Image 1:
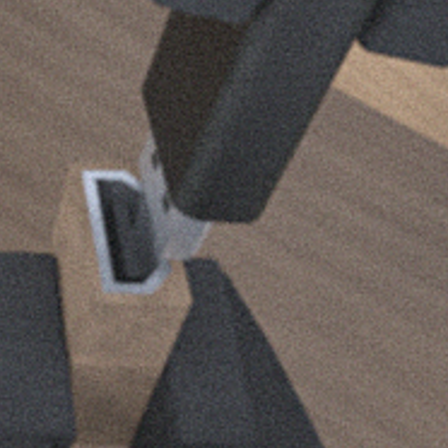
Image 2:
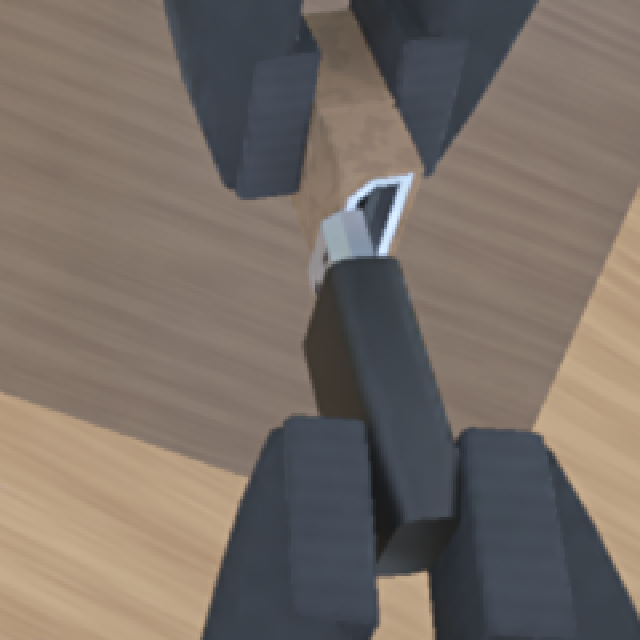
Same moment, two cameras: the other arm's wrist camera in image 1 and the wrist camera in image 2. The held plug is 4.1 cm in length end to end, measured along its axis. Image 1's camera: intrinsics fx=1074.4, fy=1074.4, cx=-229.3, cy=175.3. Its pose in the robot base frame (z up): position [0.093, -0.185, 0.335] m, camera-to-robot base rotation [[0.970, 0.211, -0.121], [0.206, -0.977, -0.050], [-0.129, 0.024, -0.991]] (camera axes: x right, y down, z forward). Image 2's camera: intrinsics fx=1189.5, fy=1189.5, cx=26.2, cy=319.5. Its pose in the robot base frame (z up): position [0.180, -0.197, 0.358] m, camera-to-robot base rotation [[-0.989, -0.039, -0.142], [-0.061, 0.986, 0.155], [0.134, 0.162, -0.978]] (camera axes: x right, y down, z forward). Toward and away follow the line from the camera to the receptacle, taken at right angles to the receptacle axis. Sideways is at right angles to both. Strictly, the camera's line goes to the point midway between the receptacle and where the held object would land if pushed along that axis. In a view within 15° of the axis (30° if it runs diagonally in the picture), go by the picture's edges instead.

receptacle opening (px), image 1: [127, 229]
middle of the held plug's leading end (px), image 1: [169, 211]
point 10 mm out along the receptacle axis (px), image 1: [148, 165]
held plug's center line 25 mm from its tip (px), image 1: [253, 23]
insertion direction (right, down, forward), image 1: [0.03, 0.67, 0.74]
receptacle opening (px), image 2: [368, 224]
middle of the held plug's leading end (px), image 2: [331, 244]
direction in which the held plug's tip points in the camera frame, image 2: [-0.07, -0.83, 0.56]
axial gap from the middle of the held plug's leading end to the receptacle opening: 0.0008 m
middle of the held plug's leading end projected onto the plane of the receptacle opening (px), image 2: [329, 239]
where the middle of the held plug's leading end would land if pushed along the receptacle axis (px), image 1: [168, 216]

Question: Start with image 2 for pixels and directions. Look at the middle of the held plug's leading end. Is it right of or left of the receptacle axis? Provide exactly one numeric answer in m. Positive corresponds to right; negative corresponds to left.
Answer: -0.0050

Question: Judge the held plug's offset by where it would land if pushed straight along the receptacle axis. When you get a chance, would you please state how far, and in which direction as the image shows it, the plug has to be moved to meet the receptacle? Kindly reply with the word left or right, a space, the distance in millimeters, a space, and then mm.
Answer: right 5.0 mm

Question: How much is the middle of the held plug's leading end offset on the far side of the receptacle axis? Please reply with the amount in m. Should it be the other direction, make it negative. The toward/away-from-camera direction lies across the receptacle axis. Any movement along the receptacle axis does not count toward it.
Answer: 0.0001

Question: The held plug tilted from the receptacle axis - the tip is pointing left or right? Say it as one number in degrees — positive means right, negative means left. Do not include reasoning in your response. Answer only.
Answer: 4

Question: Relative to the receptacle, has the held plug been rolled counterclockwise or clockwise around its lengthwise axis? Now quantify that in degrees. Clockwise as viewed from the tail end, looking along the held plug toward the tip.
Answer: 0°

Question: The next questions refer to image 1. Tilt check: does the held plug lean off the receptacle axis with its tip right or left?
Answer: left

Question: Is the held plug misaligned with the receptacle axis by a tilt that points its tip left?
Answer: yes
